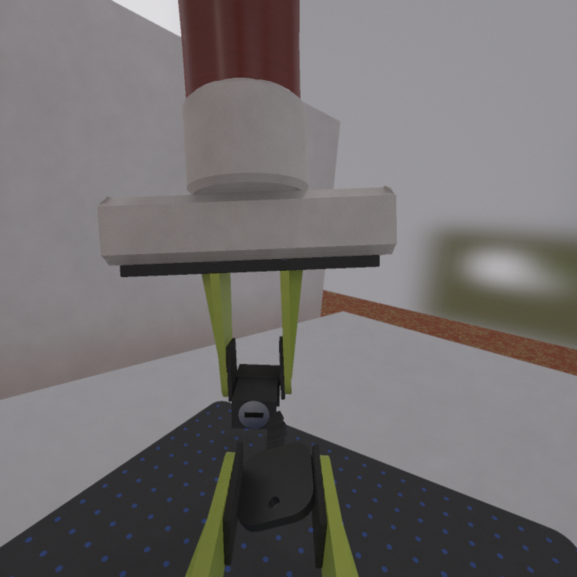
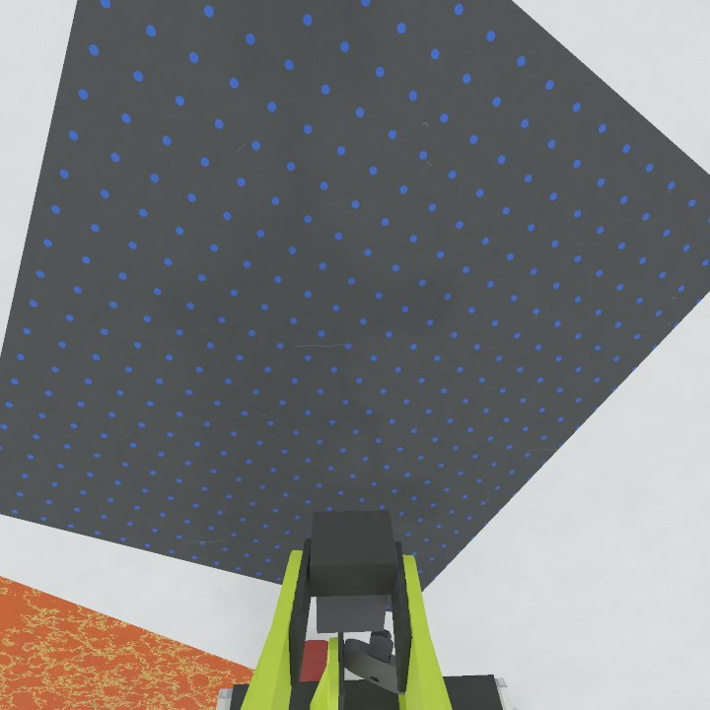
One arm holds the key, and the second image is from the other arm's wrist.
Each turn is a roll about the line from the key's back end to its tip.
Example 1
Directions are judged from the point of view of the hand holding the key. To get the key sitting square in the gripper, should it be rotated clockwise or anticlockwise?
clockwise
